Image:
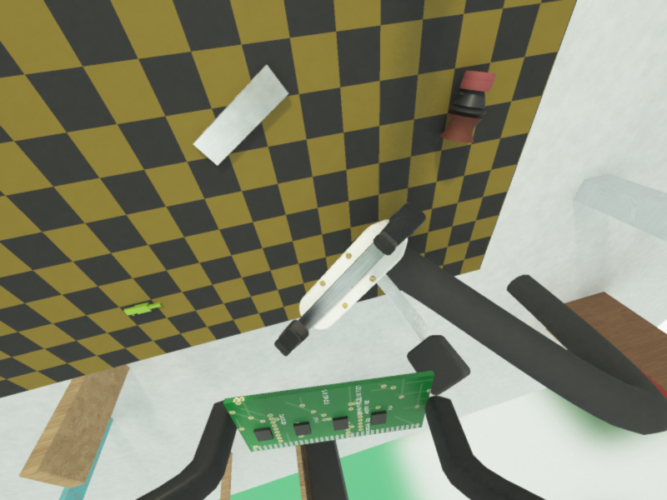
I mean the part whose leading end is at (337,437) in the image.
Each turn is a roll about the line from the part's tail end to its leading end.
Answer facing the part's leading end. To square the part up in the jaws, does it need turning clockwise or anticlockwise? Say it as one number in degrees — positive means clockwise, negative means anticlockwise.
-5
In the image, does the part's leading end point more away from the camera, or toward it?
Away
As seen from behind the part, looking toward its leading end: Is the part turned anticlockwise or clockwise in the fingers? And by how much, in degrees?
Anticlockwise, 5°
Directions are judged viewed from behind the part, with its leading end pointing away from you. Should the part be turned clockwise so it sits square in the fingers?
Yes
